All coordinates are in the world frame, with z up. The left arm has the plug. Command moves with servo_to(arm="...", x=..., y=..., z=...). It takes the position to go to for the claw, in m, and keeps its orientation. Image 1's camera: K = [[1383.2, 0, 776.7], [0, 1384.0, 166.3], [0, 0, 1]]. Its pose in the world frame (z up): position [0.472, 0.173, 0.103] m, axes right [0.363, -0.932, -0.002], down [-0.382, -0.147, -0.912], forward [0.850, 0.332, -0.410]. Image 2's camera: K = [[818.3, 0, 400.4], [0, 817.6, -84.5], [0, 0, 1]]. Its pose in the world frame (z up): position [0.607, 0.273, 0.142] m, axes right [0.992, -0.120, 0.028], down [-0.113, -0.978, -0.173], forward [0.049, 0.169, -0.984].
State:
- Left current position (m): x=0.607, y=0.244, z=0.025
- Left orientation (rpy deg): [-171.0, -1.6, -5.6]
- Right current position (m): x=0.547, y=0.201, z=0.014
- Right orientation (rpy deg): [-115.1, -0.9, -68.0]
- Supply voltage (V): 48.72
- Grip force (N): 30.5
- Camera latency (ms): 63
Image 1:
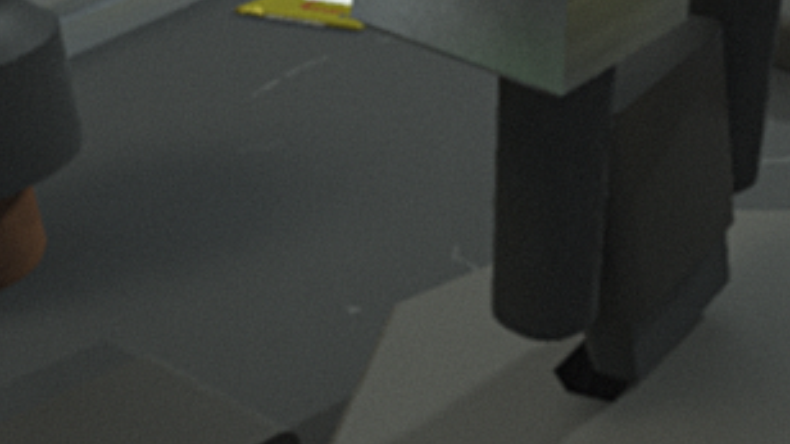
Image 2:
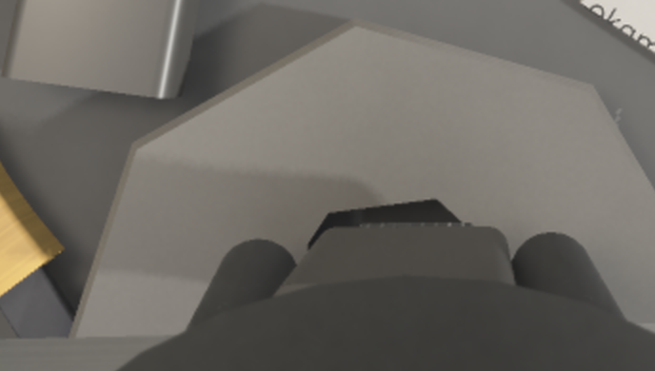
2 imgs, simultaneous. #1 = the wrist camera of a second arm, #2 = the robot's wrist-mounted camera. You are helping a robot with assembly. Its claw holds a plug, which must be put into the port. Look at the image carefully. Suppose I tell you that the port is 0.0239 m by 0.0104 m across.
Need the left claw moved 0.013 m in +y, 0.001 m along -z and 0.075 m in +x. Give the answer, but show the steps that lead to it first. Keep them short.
Now at x=0.607, y=0.244, z=0.025
Move by x=0.075, y=0.013, z=-0.001
x: 0.607 + 0.075 = 0.682
y: 0.244 + 0.013 = 0.257
z: 0.025 - 0.001 = 0.024
Answer: servo_to(arm="left", x=0.682, y=0.257, z=0.024)
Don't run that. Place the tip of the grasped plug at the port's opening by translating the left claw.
servo_to(arm="left", x=0.603, y=0.246, z=0.023)
